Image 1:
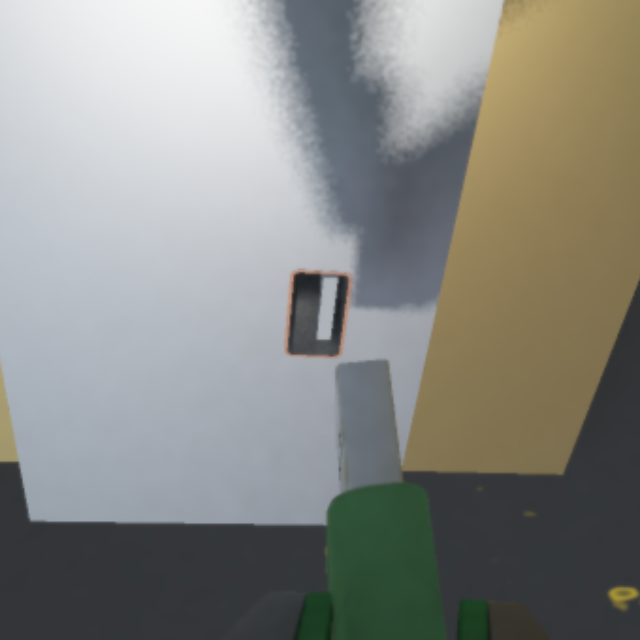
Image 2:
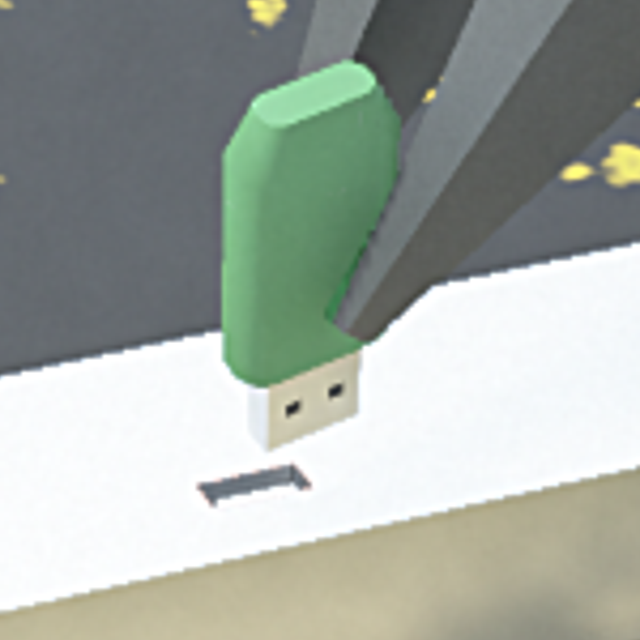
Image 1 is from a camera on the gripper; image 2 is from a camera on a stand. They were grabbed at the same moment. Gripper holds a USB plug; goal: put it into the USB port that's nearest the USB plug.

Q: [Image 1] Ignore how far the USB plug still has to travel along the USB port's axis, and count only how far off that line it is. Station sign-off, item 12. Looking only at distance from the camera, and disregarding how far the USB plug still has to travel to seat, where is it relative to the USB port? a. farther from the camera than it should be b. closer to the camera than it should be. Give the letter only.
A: b

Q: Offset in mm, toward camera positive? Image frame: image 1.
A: 2.6 mm

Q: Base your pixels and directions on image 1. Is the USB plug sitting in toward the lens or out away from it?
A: in

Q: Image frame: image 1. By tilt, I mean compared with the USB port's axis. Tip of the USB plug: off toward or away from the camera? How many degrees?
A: Toward, 10°

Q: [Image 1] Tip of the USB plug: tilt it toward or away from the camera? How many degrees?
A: Away, 10°

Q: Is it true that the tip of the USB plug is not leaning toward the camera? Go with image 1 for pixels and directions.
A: No

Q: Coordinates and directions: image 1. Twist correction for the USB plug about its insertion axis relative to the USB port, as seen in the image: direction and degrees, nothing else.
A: clockwise 4°

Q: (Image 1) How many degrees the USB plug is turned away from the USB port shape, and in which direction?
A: 4° counterclockwise

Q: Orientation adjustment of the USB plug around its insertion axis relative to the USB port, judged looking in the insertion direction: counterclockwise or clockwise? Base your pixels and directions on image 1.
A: clockwise

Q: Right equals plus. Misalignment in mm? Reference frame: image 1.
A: 4.2 mm

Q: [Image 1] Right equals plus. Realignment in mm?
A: -4.2 mm

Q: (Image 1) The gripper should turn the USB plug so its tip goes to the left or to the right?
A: So the tip goes to the right.

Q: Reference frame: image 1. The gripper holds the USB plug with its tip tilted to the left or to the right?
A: The tip is tilted to the left.
